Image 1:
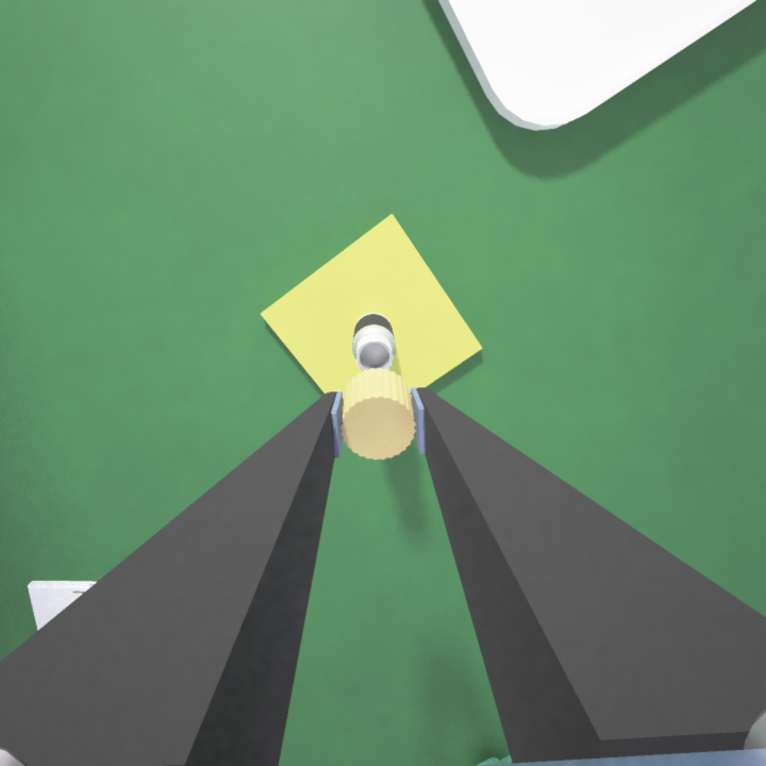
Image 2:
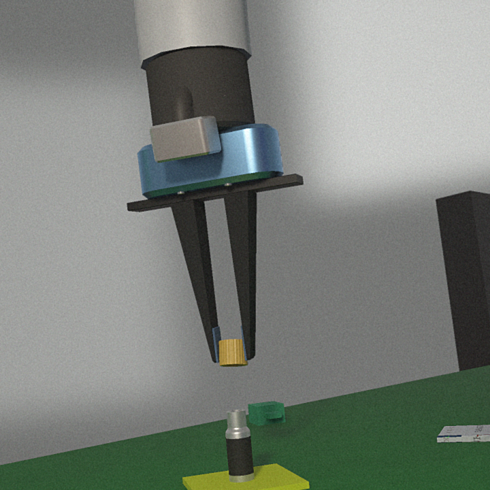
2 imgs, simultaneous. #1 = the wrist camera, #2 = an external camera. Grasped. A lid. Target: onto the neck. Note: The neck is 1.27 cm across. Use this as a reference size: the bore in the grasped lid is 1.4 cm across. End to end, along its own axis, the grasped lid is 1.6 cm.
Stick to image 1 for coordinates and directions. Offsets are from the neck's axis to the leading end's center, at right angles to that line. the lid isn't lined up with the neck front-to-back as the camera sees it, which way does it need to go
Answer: forward, toward the camera

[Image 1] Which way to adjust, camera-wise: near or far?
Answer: Near.

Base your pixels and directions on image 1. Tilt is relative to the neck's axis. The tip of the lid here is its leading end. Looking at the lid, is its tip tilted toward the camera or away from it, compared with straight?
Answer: toward

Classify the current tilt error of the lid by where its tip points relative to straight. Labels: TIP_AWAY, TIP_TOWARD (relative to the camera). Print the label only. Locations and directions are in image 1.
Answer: TIP_TOWARD

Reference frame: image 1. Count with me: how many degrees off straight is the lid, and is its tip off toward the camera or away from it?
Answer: 9 degrees, toward the camera.
